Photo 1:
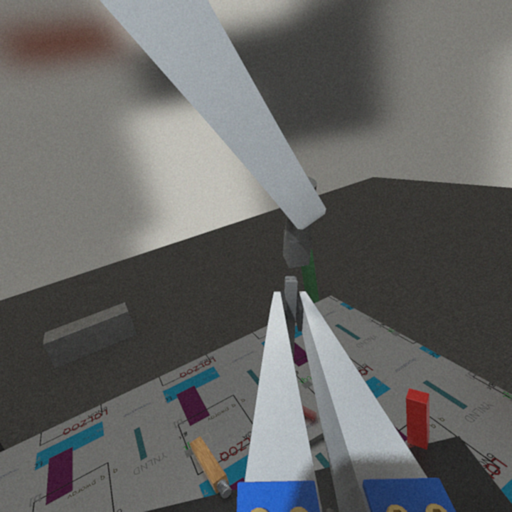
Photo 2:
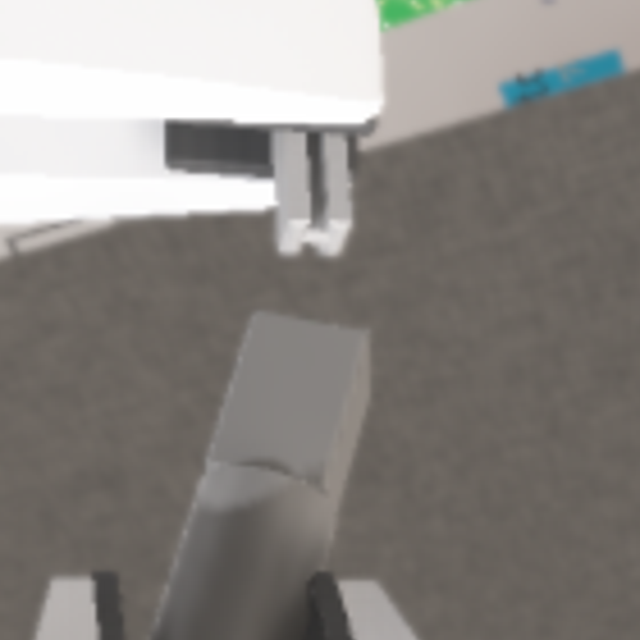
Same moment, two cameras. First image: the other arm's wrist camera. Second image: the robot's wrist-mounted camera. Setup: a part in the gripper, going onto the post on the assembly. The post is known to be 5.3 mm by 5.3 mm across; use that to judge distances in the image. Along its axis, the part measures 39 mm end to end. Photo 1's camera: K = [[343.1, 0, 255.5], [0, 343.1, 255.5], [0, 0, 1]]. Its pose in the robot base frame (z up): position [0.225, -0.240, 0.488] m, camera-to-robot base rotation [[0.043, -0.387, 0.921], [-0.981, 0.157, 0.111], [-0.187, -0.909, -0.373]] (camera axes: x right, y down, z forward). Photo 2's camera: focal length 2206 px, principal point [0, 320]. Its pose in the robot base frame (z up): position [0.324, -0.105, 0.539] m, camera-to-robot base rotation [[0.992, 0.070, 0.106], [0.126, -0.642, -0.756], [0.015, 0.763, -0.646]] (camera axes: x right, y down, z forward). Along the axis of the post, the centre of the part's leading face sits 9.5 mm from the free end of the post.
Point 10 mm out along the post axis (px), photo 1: [292, 258]

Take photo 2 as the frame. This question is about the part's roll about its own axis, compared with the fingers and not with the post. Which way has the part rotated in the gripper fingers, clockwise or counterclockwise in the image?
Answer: Counterclockwise

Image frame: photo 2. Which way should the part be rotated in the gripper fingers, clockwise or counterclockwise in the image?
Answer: Clockwise
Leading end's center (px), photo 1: [295, 259]

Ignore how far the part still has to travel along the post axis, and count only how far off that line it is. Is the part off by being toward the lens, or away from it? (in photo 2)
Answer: Away from the lens, 1.6 mm.

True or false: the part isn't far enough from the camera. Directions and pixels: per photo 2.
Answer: False
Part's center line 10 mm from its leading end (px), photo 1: [297, 242]

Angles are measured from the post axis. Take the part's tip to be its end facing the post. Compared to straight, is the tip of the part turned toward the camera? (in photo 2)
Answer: No

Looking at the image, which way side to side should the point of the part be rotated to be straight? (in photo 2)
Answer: Left
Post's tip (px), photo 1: [291, 278]
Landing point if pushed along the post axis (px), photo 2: [306, 252]
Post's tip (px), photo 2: [315, 242]
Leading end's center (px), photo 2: [313, 351]
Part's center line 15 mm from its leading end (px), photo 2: [266, 506]
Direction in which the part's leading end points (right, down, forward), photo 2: [0.32, -0.81, 0.50]

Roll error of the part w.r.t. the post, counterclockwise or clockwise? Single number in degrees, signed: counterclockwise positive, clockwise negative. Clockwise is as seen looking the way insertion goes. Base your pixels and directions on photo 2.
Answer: 12
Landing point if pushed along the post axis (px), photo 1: [295, 278]
